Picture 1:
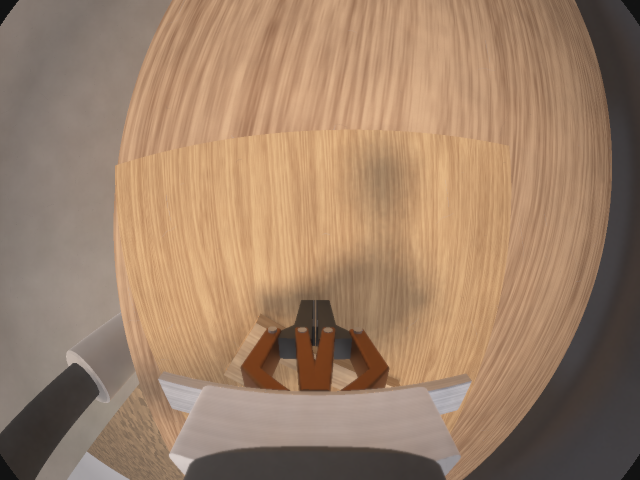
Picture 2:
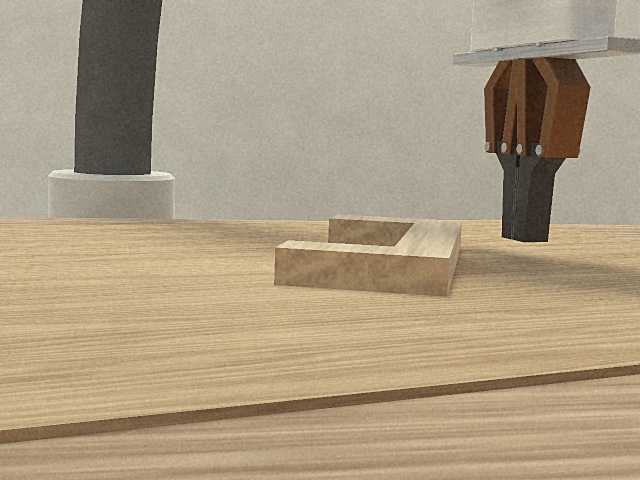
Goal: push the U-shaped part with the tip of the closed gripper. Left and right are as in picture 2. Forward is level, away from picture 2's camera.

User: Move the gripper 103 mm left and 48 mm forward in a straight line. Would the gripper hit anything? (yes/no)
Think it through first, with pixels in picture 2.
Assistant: Path of the gripper's tip: (524, 239) to (307, 221)
Height above the table: 10 mm to 10 mm
After 21 mm, a finger hits the U-shaped part at (459, 224).
Answer: yes
